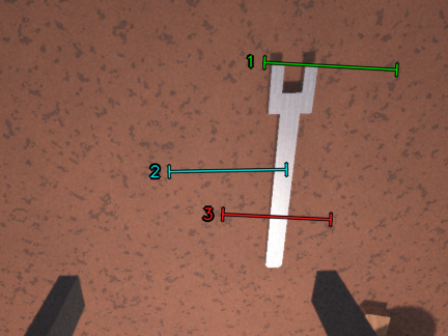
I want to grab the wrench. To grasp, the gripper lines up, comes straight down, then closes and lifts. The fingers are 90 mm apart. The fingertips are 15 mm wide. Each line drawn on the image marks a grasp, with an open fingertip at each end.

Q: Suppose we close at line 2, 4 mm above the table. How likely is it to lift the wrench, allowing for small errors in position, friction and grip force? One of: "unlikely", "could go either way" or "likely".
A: unlikely
